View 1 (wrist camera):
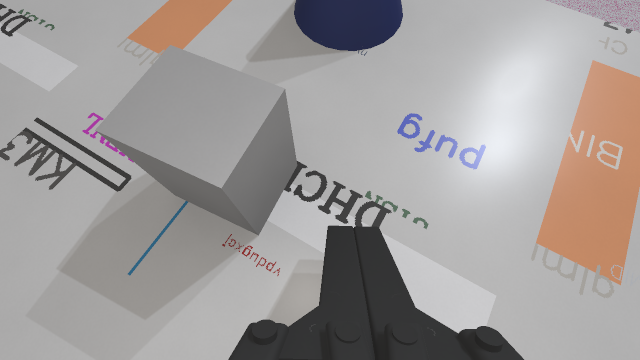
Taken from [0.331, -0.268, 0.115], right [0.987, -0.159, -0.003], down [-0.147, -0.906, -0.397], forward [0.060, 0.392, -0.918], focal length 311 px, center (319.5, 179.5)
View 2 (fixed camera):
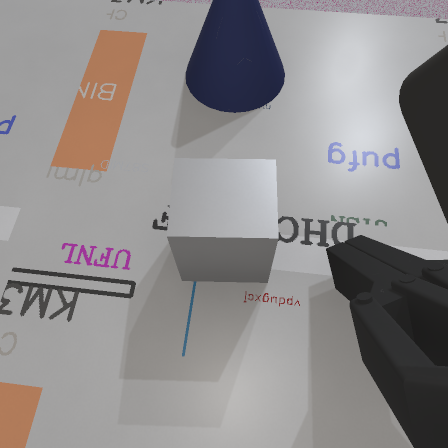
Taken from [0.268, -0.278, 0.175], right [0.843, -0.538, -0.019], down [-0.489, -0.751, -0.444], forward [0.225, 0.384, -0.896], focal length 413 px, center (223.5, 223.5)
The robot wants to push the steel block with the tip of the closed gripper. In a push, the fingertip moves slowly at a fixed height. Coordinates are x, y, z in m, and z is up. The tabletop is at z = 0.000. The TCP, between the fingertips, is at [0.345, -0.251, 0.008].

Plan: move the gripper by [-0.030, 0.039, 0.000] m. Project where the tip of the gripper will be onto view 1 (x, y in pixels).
[253, 163]

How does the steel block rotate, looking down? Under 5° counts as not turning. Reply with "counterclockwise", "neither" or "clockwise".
counterclockwise
